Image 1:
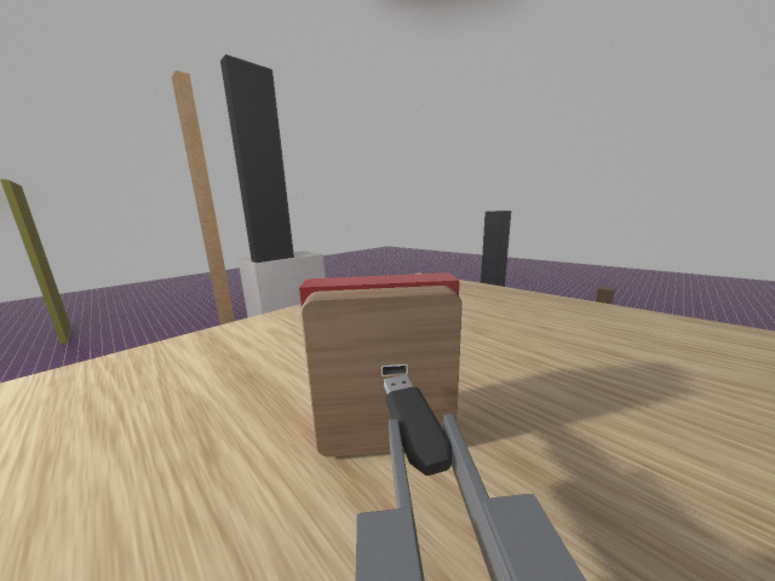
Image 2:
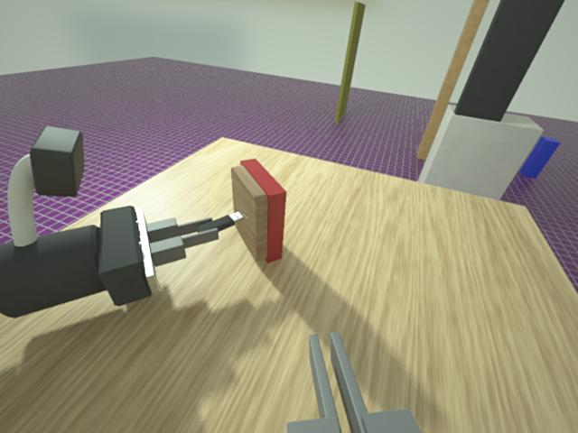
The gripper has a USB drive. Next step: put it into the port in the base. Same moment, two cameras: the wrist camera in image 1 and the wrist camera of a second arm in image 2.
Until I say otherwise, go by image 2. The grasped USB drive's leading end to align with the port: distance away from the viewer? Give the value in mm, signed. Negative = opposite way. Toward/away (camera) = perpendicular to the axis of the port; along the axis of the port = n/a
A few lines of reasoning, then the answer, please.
Image 2: tip at (240, 215), port at (244, 213)
Image 1: tip at (395, 380), port at (394, 370)
Let g be the gap along the axis, d the offset away from image 2's camera, and s the offset downward in image 2
s ≈ 2.2 mm
In image 2 it looks 4.8 mm out along the axis: 0.96 g + 0.26 d = 4.8
In image 1 it looks -0.6 mm across the axis (right is positive): -0.87 d + 0.49 s = -0.6
Solving: g = 4.5 mm, d = 1.9 mm
Answer: -1.9

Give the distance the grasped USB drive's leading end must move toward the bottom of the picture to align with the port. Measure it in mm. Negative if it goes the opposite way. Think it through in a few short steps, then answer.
Tip at (240, 215), port at (244, 213)
Gap along the axis ≈ 4.5 mm
Pushed straight in, it lands at (244, 215)
Its miss has a component of 1.9 px toward the bottom of the picture
Scale that way ≈ 0.87 px/mm
Offset = 1.9 / 0.87 = 2.2 mm
Answer: -2.2

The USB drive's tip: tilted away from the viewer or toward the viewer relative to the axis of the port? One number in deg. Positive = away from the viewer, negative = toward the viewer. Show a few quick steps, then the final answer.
If it were straight, the USB drive would be seen about 76° from end-on
It's seen about 69° from end-on
Its tail end leans 76 - 69 = 7° toward the viewer, so its tip points away from the viewer
Answer: 7

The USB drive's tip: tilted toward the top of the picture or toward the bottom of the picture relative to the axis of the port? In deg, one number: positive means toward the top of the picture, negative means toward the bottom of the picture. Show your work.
Tip at (240, 215)
30 mm back along its center line: (216, 225)
If it were straight, that would be at (214, 222)
The difference has a component of 3.9 px toward the bottom of the picture
At about 0.92 px/mm, that's 3.9 / 0.92 = 4.2 mm
Its tail end leans asin(4.2 / 30) = 8° that way, so its tip points toward the top of the picture
Answer: 8
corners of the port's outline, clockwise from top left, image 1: (382, 366), (406, 365), (406, 373), (382, 375)
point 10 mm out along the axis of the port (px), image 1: (396, 381)
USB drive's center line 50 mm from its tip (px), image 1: (437, 467)
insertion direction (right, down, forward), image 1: [-0.08, -0.27, 0.96]
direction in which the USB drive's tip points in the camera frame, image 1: [-0.26, -0.29, 0.92]
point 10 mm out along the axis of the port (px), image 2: (236, 215)
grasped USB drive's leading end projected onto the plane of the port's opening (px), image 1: (394, 375)
